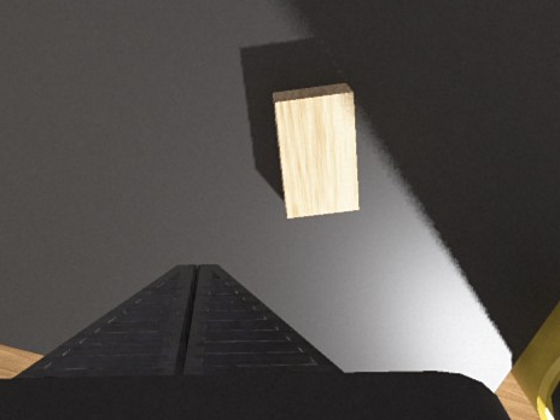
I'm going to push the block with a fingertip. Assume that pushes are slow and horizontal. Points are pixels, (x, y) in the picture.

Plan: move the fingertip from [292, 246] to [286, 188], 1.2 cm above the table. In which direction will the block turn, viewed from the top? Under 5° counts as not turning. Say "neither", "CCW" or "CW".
CW

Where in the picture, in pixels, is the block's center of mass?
[316, 151]

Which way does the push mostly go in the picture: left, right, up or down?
up
